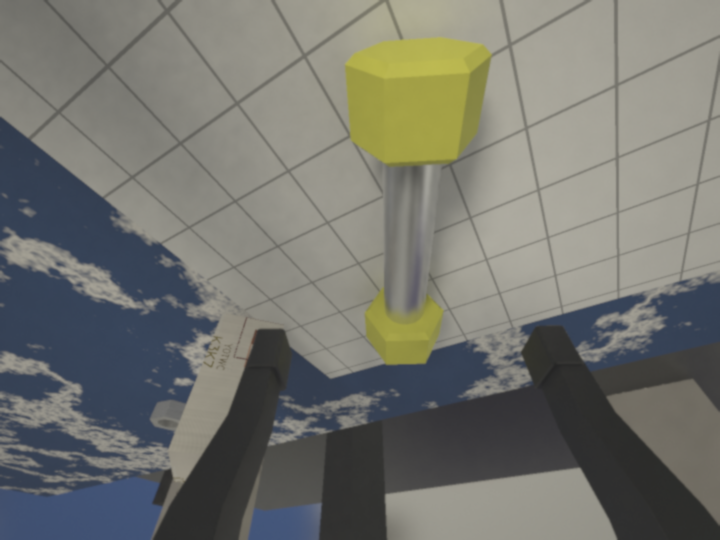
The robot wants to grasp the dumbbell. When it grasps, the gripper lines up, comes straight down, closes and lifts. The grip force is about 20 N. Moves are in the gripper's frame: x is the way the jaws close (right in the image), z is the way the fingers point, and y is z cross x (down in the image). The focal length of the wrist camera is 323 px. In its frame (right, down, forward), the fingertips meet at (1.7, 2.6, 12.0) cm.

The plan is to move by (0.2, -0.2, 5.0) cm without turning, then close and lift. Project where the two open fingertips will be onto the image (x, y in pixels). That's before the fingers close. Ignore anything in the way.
(310, 250) and (494, 247)

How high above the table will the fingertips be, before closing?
2.7 cm

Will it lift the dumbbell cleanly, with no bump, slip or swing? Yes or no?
No
